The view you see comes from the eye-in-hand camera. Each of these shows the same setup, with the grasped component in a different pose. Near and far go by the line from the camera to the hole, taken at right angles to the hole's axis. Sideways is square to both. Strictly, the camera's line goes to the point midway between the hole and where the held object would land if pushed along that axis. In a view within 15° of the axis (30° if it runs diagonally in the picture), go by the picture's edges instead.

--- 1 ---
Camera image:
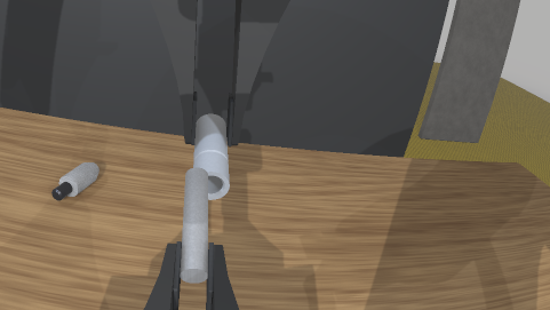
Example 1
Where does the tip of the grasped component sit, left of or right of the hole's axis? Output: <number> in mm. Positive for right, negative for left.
-4
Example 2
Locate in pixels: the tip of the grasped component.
(196, 175)
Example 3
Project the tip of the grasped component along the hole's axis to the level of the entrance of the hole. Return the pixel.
(196, 174)

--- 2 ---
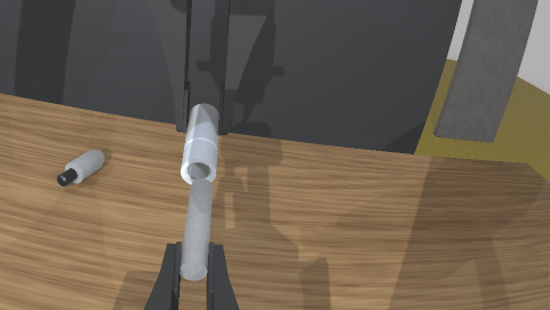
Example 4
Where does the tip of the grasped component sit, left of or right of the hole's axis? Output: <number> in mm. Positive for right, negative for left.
2
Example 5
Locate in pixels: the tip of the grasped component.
(201, 187)
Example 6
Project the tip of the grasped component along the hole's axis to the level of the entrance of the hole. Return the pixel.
(202, 174)

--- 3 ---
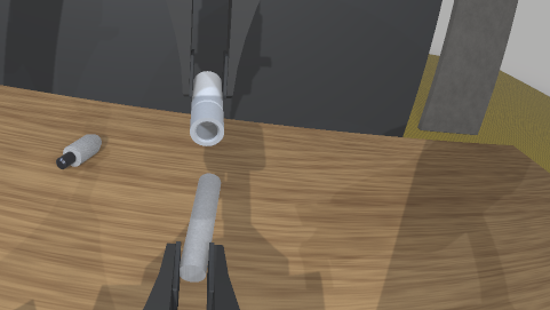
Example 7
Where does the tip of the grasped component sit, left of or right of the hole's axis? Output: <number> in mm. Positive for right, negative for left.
1
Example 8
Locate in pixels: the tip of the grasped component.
(209, 182)
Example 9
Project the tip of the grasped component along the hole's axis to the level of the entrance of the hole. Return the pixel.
(209, 146)

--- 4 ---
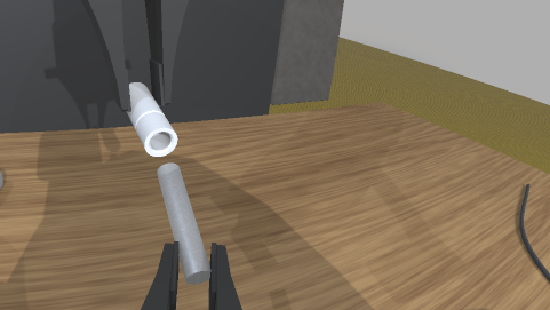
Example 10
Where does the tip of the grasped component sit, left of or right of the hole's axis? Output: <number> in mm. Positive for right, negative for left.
-2
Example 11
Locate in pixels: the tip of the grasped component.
(168, 170)
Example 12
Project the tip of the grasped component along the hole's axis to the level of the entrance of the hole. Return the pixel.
(152, 140)

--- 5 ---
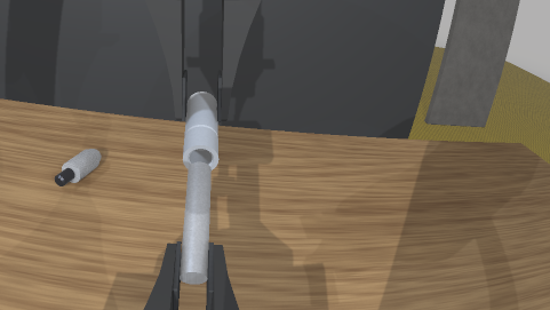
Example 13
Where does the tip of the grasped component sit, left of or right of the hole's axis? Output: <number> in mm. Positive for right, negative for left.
0
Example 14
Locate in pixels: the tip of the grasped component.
(199, 169)
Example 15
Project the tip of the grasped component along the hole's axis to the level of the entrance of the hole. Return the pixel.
(200, 151)

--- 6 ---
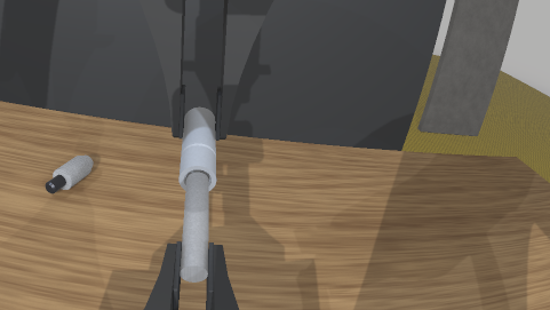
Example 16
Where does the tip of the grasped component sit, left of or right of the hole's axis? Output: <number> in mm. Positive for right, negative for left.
0
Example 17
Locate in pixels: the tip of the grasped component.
(197, 180)
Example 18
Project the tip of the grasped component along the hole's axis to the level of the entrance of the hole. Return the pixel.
(197, 180)

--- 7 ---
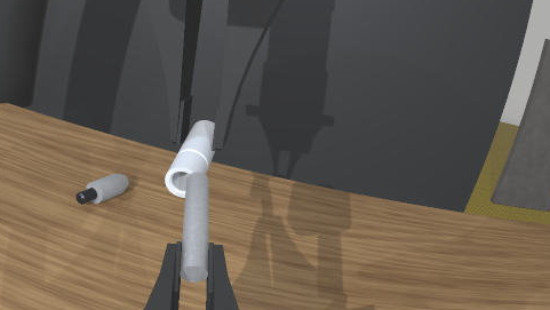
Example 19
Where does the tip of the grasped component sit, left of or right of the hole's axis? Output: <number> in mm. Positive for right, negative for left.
4
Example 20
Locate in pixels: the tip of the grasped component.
(197, 180)
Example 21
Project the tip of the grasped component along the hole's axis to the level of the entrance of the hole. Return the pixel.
(198, 179)
